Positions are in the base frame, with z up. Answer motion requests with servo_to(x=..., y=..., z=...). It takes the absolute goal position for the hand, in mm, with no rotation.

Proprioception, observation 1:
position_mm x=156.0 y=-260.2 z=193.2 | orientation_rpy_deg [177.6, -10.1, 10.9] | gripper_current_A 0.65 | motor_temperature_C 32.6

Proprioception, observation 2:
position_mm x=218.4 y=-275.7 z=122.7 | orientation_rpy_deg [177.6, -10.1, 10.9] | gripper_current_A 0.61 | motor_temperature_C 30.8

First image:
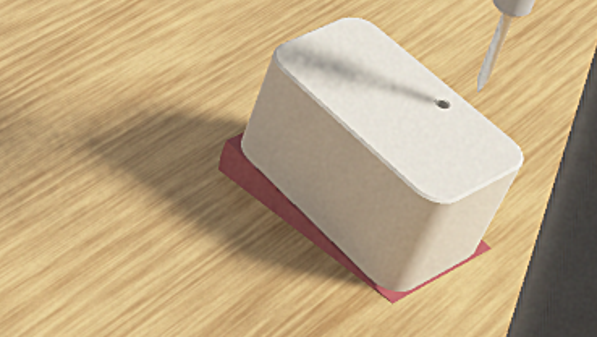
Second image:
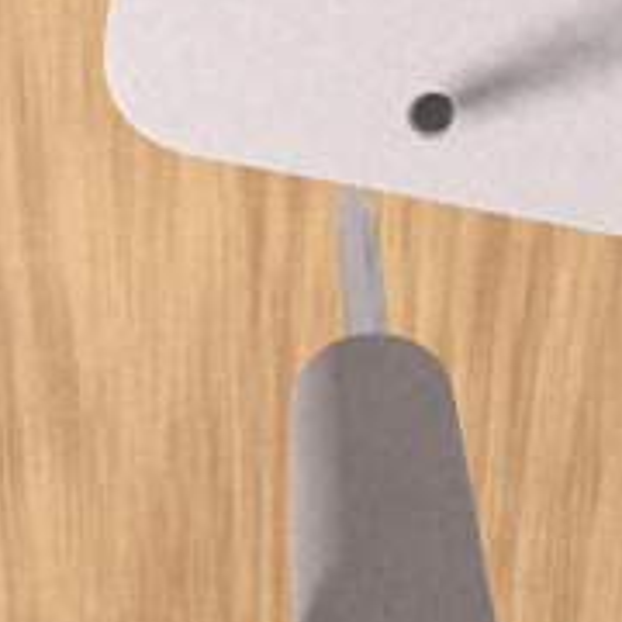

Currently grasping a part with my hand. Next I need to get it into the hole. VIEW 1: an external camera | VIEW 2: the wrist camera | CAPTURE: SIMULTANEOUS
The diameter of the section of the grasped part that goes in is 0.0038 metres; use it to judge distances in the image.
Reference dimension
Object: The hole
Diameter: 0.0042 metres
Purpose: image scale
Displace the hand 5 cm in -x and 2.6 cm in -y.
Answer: servo_to(x=168.4, y=-301.7, z=122.7)
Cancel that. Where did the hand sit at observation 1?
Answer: x=156.0 y=-260.2 z=193.2
